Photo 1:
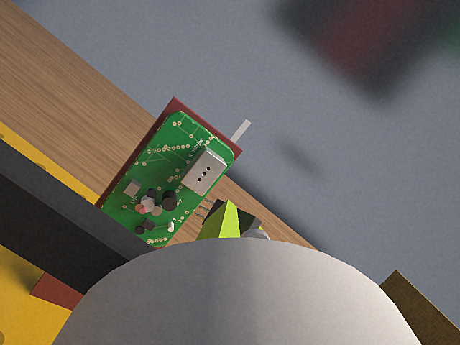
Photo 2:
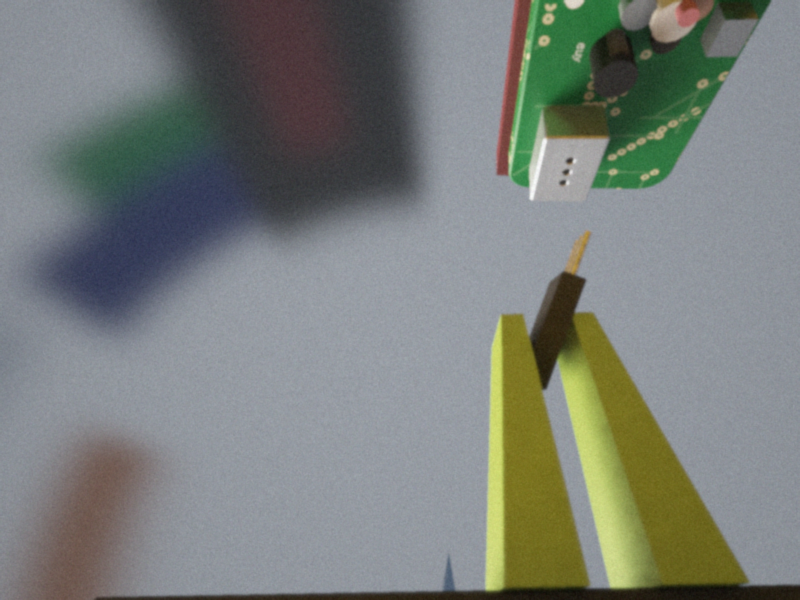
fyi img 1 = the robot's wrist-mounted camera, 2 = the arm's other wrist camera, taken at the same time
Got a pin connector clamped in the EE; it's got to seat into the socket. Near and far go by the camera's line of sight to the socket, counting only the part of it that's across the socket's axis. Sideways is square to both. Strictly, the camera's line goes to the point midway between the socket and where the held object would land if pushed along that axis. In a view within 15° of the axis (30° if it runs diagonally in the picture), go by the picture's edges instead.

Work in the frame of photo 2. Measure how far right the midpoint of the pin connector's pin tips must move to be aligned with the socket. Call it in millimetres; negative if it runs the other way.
-1.9

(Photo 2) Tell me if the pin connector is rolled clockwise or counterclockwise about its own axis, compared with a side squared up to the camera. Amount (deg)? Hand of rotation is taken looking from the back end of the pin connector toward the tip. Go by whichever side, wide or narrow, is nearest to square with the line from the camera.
clockwise, 9°

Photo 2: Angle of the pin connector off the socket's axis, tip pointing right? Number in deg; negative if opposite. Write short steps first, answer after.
Tip at (582, 236)
20 mm back along its center line: (548, 331)
If it were straight, that would be at (592, 329)
The difference has a component of 45.9 px left
At about 5.77 px/mm, that's 45.9 / 5.77 = 8.0 mm
Its back end leans asin(8.0 / 20) = 24° that way, so its tip points right
=> 24

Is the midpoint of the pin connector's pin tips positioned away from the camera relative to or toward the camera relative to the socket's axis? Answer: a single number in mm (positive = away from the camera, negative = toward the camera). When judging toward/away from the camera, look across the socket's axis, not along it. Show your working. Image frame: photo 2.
Photo 2: tip at (582, 236), socket at (566, 172)
Photo 1: tip at (200, 206), socket at (204, 174)
Let g be the gap along the axis, d the offset away from photo 2's camera, and s the offset to the right in photo 2
s ≈ 1.9 mm
In photo 2 it looks 12.7 mm out along the axis: 0.73 g + 0.69 d - 0.01 s = 12.7
In photo 1 it looks 12.3 mm out along the axis: 0.37 g - 0.75 d - 0.55 s = 12.3
Solving: g = 23.4 mm, d = -6.3 mm
=> -6.3

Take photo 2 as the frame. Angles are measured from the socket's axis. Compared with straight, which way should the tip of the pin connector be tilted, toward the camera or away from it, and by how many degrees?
Away from the camera, 16°

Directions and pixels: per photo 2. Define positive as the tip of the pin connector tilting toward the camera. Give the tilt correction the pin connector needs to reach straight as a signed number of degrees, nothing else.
-16

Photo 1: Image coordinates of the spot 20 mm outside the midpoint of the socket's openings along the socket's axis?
(208, 191)

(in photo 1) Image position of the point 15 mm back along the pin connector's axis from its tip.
(221, 218)

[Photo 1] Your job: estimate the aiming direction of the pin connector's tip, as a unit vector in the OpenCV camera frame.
[-0.62, -0.21, 0.76]

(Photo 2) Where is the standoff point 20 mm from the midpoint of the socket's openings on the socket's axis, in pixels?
(573, 242)

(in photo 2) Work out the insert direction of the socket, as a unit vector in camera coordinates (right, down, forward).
[0.10, -0.87, 0.47]

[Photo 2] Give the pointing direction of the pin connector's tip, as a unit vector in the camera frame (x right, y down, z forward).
[0.37, -0.93, 0.07]

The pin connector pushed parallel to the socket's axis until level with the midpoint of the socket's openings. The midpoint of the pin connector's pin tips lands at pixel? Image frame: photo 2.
(573, 151)

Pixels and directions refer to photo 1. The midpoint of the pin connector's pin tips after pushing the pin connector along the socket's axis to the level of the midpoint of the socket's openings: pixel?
(195, 184)

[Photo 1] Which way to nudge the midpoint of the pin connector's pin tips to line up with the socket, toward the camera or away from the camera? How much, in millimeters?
toward, 4.2 mm

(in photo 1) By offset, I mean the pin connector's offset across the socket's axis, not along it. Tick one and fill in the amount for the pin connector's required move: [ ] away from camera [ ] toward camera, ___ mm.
Toward camera, 4.2 mm

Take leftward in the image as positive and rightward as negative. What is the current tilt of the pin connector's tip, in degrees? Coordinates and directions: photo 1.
28°

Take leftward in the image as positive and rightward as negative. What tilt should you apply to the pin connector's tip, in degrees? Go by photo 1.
-28°
